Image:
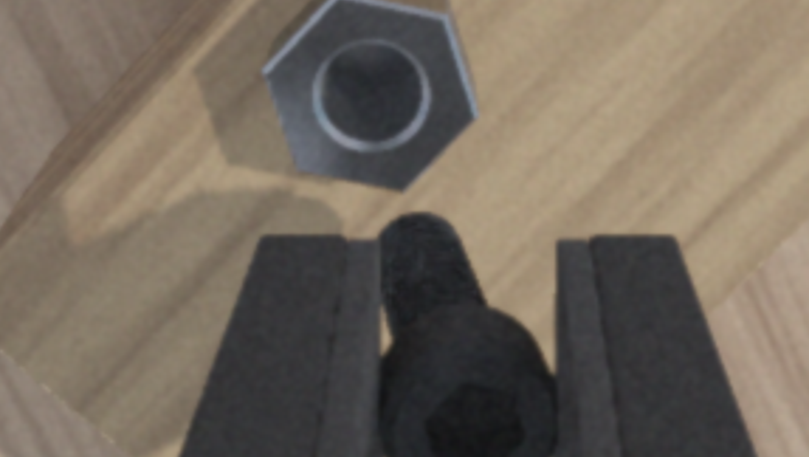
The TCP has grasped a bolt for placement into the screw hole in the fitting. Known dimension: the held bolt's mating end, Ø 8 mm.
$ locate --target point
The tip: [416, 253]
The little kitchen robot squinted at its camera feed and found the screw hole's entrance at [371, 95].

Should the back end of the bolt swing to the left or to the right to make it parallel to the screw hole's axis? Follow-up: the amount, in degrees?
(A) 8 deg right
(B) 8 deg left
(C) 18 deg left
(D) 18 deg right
B

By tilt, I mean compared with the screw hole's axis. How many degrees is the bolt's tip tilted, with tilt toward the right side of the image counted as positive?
-8°

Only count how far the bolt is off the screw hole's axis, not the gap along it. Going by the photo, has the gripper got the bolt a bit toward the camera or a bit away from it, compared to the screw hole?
A bit away from the camera, 12.3 mm.

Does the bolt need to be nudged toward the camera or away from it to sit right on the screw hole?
Toward it
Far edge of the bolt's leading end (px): [414, 296]
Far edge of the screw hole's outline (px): [368, 144]
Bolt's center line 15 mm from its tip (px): [444, 337]
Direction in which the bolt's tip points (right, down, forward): [-0.17, -0.15, 0.97]
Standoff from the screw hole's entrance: 3.9 mm
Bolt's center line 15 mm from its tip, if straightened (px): [415, 340]
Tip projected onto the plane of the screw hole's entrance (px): [417, 233]
